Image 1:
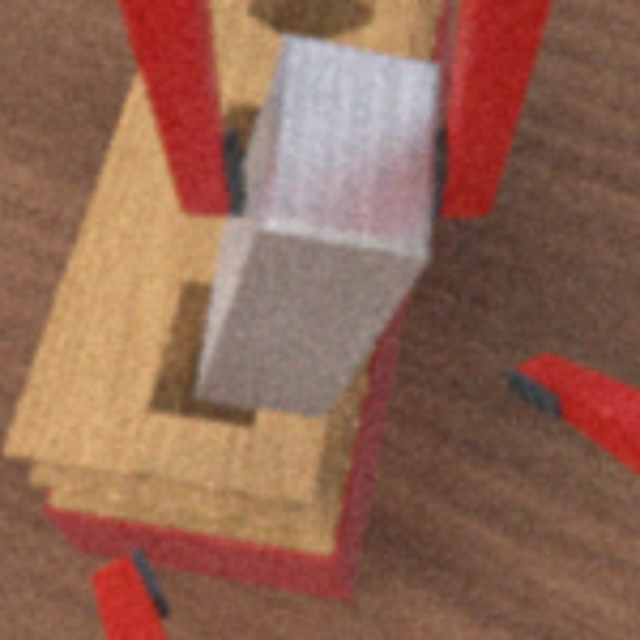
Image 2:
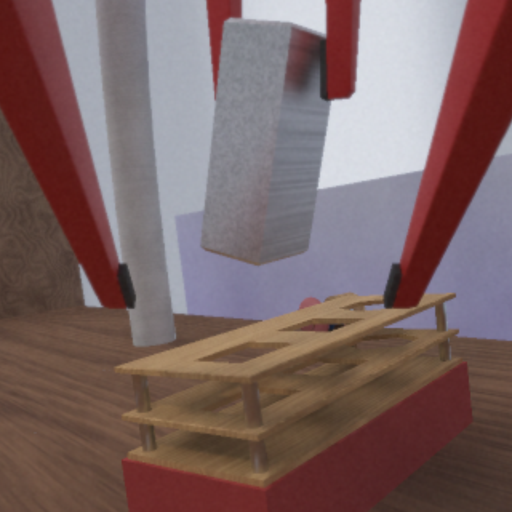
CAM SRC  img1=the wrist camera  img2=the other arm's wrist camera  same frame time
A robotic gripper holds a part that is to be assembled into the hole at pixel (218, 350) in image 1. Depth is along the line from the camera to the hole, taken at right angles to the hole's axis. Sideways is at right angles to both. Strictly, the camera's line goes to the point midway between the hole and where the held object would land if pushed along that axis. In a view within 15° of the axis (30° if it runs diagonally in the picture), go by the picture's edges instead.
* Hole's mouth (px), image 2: (244, 351)
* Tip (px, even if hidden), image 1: (269, 330)
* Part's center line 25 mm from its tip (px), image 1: (297, 267)
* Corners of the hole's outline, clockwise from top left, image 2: (192, 360), (248, 341), (295, 342), (241, 363)
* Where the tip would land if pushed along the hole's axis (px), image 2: (269, 360)
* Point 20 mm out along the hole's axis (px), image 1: (197, 302)

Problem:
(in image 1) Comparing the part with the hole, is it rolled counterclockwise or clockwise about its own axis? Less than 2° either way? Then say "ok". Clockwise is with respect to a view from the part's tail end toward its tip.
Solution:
Counterclockwise

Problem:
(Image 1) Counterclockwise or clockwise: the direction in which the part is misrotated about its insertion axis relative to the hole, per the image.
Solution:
counterclockwise
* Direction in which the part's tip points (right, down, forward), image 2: [-0.13, 0.95, 0.29]
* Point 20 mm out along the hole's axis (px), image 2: (237, 292)

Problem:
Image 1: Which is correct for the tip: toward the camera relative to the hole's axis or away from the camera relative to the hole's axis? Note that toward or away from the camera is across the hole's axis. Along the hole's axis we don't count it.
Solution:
Toward

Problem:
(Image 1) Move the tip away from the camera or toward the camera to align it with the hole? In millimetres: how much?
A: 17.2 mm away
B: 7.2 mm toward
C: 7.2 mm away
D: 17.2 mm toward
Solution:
A

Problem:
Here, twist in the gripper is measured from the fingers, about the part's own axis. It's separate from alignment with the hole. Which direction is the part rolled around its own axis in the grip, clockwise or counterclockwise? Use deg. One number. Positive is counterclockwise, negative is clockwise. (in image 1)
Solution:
-5
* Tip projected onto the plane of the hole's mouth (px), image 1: (295, 408)

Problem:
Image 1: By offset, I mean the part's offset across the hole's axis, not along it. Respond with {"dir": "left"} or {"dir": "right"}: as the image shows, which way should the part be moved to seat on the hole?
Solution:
{"dir": "left"}

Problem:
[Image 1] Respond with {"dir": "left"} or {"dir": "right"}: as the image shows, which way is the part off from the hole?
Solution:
{"dir": "right"}
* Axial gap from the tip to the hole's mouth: 33.1 mm

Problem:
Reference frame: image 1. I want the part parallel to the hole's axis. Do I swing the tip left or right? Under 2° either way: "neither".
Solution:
Right

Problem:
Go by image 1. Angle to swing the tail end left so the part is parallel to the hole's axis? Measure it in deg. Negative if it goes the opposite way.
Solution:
16
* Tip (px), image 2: (255, 252)

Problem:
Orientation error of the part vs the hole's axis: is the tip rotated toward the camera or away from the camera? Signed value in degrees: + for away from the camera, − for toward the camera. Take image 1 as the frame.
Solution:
10

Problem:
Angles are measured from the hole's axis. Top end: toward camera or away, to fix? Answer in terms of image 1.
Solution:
away
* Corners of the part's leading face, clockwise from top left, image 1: (225, 251), (330, 269), (315, 413), (203, 395)
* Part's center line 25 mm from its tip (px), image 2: (266, 168)

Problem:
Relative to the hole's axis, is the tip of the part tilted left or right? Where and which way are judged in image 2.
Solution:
Left

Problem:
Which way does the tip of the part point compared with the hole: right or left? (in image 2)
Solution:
Left
